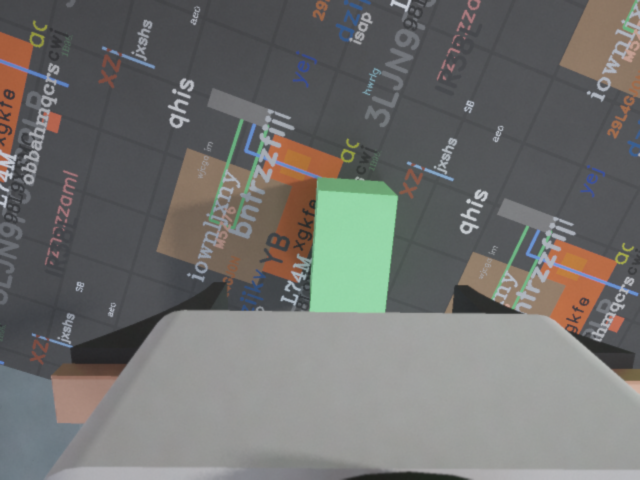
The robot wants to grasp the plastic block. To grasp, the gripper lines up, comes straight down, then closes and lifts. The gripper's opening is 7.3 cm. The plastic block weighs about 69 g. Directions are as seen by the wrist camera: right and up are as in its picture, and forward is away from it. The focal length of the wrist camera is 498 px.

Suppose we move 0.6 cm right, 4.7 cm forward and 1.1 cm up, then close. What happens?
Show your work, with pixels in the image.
Open fingertips: [262, 257] and [437, 259]
Their height above the table: 4.5 cm
Way in: clear.
Between the pads: nothing. They close 0.3 cm short of it.
Answer: The fingers miss it, and close on air.
